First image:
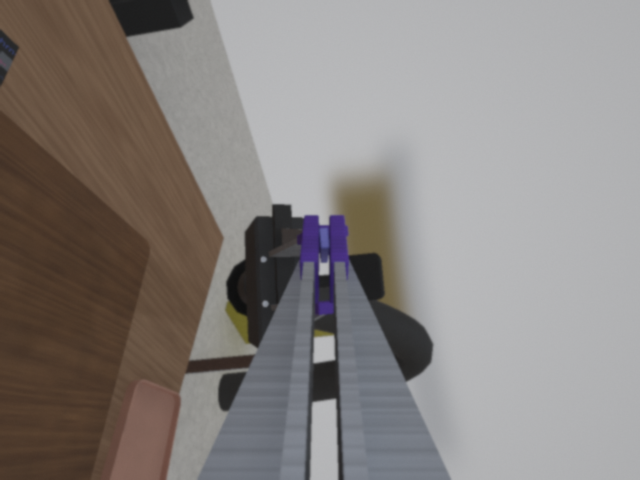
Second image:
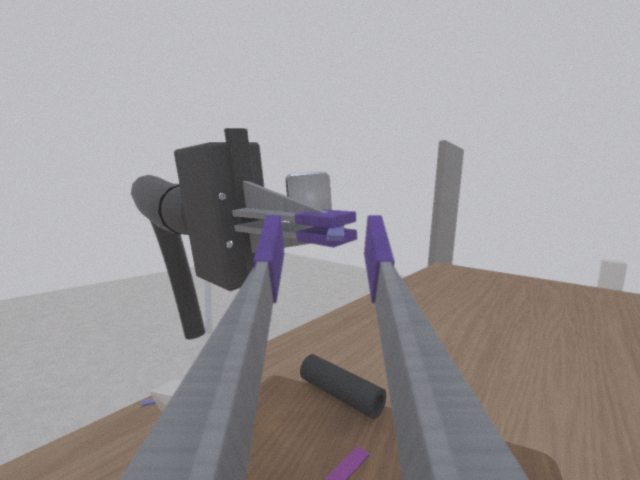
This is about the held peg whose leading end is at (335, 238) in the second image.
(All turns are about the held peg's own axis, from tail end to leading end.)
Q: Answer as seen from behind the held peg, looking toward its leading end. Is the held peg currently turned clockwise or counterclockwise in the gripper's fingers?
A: counterclockwise
